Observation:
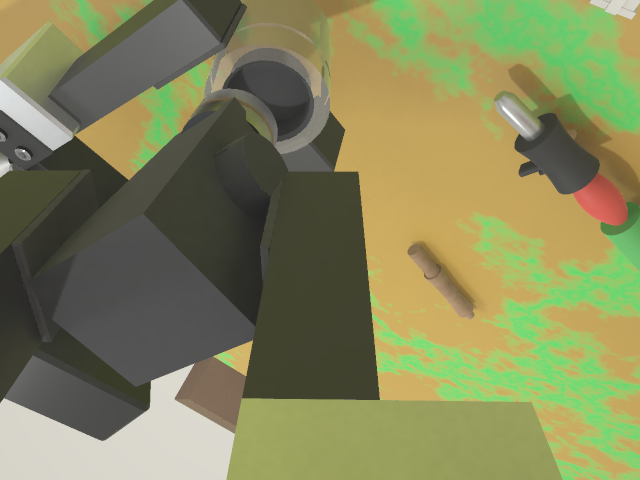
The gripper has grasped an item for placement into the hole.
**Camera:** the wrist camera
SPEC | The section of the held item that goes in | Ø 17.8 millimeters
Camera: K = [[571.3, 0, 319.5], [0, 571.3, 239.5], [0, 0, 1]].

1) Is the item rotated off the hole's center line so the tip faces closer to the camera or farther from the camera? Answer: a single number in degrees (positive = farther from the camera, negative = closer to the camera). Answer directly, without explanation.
5
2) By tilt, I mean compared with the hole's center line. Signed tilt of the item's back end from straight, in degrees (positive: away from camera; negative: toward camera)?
-5°
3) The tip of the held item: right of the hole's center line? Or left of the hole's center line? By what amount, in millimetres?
left, 5.6 mm
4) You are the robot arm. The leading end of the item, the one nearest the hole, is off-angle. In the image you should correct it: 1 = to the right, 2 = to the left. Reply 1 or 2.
2
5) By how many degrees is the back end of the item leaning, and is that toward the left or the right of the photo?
8°, toward the left.
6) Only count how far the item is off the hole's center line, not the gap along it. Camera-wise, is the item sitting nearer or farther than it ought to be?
nearer
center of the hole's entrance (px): (267, 103)
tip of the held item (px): (237, 126)
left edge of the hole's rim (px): (225, 94)
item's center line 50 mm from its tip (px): (151, 288)
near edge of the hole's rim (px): (275, 65)
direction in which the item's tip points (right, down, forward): [0.13, -0.62, 0.78]
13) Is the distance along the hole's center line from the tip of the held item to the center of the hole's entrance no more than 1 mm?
no
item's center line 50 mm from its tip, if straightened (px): (196, 316)
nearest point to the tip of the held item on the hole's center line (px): (262, 137)
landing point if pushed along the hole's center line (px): (244, 93)
